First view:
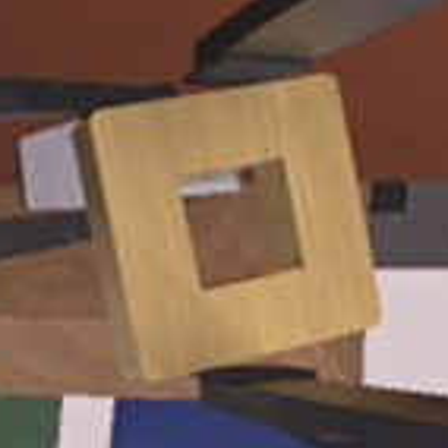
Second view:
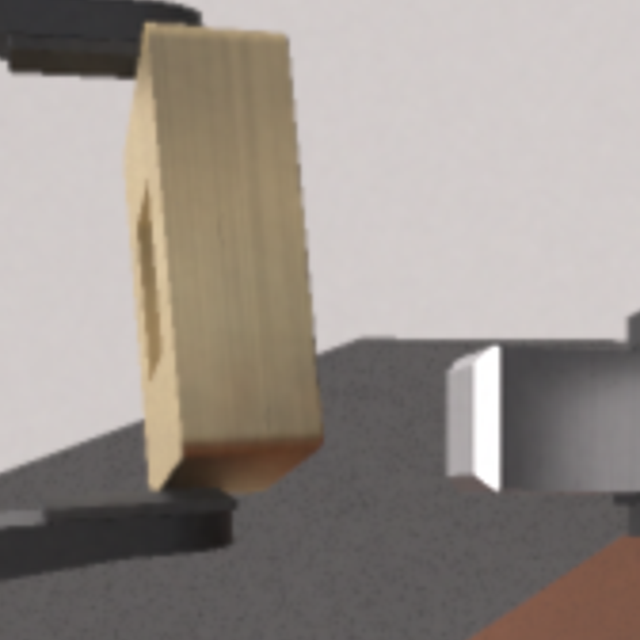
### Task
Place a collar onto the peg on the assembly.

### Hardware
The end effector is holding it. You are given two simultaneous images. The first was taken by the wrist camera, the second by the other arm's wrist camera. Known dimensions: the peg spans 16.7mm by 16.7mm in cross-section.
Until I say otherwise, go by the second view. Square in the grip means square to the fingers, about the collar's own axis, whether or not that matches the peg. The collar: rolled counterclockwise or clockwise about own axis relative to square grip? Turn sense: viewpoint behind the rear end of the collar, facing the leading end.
Counterclockwise
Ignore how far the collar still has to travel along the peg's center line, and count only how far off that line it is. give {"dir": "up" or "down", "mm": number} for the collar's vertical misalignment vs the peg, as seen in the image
{"dir": "up", "mm": 14}
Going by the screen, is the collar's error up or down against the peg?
The error is up on the screen.
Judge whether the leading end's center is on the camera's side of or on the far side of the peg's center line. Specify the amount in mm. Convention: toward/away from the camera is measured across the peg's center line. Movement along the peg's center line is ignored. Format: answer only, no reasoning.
5 mm to the camera's side
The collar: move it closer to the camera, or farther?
Farther
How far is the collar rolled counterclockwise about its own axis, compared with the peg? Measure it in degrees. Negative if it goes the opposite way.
+5
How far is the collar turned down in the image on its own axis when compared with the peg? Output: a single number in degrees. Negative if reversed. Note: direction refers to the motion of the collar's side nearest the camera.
-5
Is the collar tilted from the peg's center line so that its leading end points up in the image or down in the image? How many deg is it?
4 degrees up
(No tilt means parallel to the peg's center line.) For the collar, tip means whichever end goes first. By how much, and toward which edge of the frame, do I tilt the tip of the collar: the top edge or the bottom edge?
4° toward the bottom edge
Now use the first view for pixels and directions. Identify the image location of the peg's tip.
(199, 148)
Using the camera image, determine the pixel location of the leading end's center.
(214, 228)
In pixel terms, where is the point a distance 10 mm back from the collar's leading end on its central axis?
(236, 224)
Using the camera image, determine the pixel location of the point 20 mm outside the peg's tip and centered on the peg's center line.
(238, 142)
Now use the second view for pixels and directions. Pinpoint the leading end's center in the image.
(274, 285)
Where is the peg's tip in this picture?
(460, 421)
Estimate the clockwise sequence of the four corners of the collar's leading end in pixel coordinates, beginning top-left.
(288, 25), (325, 447), (264, 493), (235, 160)
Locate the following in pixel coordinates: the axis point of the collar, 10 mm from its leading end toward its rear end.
(178, 286)
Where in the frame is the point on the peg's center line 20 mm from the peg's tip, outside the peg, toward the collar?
(290, 416)
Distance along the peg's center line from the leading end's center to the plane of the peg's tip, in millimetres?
23 mm
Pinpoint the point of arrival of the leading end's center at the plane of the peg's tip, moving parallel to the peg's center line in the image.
(476, 298)
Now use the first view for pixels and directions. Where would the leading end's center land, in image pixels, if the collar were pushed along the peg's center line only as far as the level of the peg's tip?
(171, 227)
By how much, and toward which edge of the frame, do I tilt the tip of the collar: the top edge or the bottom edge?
4° toward the top edge
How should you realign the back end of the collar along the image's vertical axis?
Tilt it down
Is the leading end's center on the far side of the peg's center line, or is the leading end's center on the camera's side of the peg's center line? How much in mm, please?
6 mm to the camera's side
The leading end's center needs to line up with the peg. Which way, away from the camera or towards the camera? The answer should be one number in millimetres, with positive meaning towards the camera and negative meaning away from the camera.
-6
